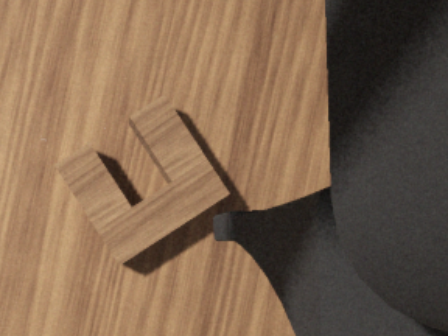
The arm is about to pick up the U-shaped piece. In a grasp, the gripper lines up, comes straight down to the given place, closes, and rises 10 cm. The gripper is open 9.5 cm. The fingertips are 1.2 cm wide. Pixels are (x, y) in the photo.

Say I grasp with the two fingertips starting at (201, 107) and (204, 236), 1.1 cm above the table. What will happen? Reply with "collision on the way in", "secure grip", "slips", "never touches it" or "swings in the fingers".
slips
